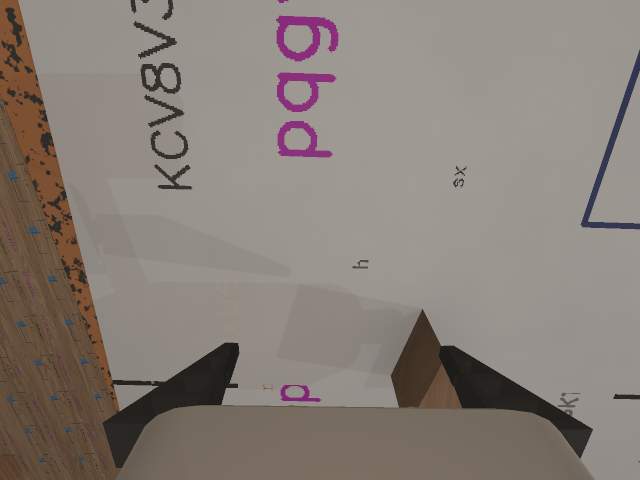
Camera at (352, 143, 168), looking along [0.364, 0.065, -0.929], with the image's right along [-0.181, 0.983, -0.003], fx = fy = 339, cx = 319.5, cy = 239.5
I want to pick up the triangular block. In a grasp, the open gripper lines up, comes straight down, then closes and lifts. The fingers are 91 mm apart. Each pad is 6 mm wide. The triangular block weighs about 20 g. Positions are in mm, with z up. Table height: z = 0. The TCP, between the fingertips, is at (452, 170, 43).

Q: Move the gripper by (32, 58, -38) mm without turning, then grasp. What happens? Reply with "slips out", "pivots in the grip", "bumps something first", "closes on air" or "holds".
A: holds

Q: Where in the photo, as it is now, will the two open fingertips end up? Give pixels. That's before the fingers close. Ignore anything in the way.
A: (343, 363) and (494, 365)

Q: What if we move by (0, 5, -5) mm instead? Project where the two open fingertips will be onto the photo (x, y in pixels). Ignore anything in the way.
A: (251, 341) and (445, 344)
